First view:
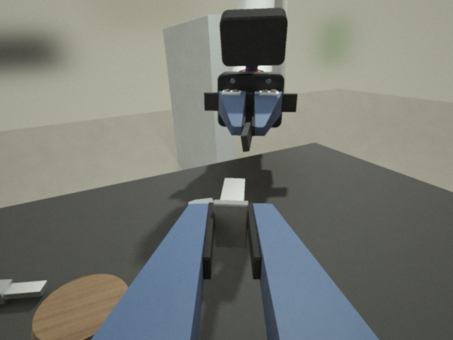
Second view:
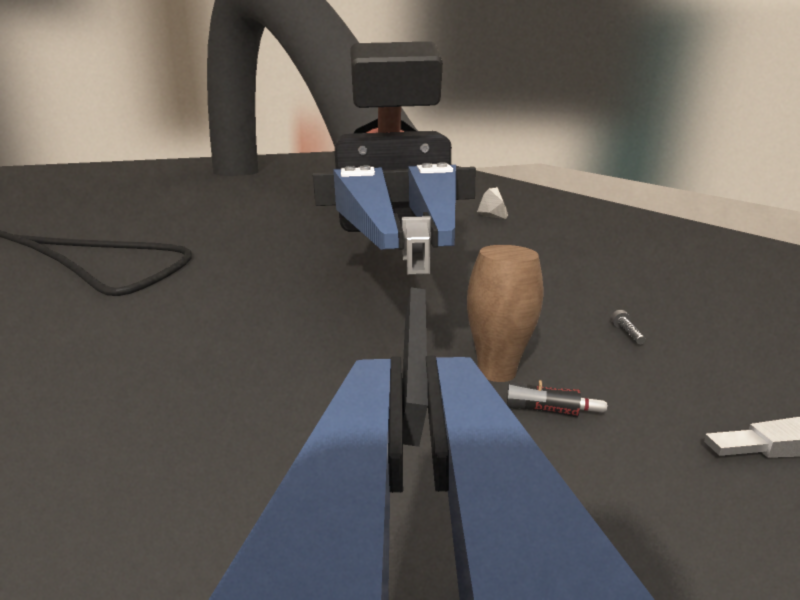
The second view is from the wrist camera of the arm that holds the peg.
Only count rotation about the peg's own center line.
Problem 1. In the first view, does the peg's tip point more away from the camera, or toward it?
Toward
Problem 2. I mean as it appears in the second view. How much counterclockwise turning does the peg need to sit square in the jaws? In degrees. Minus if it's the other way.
10
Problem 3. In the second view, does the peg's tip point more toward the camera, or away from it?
Away
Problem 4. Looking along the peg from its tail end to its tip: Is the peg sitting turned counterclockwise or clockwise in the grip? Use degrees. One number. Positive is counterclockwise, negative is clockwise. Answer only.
-10
